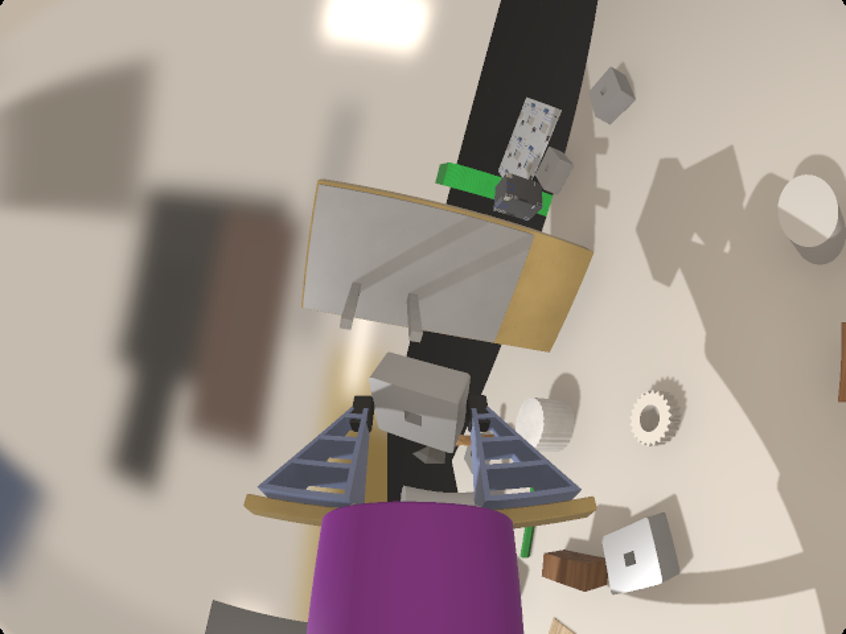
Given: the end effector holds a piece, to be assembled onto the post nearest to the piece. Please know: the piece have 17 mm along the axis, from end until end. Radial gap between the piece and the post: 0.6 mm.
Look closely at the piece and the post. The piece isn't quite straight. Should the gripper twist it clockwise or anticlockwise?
clockwise
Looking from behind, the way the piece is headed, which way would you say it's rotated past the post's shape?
Counterclockwise.
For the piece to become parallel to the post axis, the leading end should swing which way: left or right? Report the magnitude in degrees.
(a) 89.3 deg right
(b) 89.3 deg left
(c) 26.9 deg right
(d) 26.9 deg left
d
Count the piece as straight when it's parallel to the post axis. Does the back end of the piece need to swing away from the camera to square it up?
No
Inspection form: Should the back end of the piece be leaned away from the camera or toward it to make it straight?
The back end should be leaned 6.8° toward the camera.
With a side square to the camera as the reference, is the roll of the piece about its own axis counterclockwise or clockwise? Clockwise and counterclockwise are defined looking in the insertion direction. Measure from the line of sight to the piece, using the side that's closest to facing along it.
counterclockwise
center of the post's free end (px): (415, 336)
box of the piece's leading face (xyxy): [386, 350, 471, 426]
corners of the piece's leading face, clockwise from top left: (386, 350), (471, 373), (463, 426), (393, 404)
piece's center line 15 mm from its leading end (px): (414, 415)
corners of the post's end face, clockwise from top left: (411, 330), (422, 333), (420, 342), (409, 340)
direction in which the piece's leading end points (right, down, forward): [0.38, -0.56, 0.74]
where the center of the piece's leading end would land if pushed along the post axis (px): (420, 334)
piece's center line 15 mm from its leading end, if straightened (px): (430, 413)
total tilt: 27.6 deg
